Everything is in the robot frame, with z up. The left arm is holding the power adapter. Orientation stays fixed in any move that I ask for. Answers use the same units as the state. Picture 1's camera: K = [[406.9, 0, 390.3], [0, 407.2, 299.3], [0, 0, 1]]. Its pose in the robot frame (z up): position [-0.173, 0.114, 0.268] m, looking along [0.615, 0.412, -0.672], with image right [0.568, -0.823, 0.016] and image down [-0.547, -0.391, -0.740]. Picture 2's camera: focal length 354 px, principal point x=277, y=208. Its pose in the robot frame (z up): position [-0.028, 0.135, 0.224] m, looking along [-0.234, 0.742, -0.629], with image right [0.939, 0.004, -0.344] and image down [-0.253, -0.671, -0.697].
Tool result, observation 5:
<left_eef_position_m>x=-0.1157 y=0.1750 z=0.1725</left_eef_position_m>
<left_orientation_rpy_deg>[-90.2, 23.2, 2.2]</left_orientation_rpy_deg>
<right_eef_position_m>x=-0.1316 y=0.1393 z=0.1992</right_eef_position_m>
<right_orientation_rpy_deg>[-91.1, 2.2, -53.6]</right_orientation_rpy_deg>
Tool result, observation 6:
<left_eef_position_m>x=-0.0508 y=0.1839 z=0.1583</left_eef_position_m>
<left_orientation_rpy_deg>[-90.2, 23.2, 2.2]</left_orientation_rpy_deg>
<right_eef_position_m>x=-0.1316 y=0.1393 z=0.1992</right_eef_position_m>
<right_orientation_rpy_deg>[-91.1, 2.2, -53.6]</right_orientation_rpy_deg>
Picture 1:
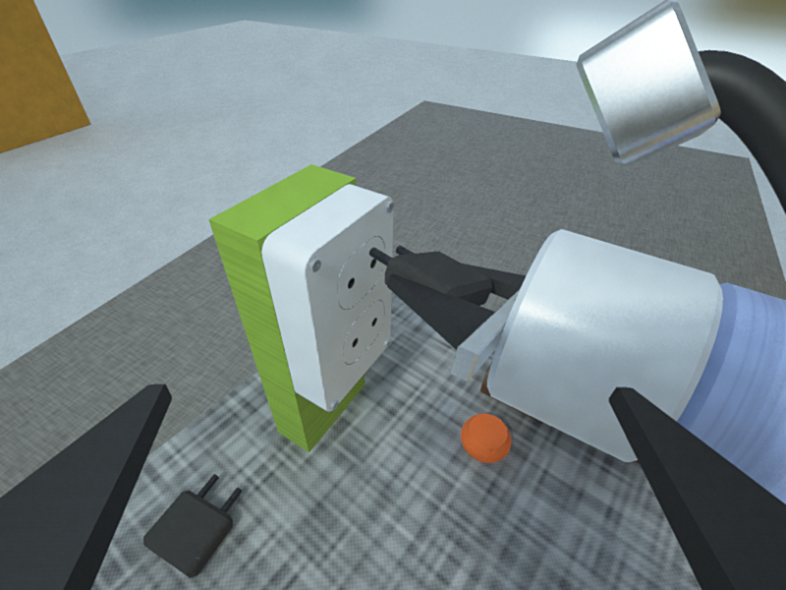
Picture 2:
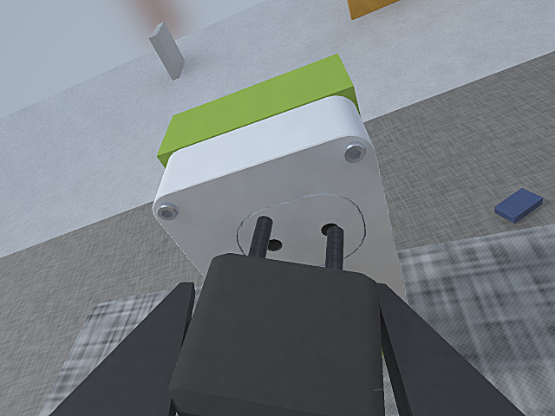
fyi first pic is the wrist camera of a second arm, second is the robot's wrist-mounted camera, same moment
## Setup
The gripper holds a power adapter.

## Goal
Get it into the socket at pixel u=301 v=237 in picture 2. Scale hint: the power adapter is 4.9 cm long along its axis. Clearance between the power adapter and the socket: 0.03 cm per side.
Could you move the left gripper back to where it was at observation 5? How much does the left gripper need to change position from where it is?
x=-0.0649 y=-0.0089 z=0.0142

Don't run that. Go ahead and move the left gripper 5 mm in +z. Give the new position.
x=-0.0508 y=0.1839 z=0.1633
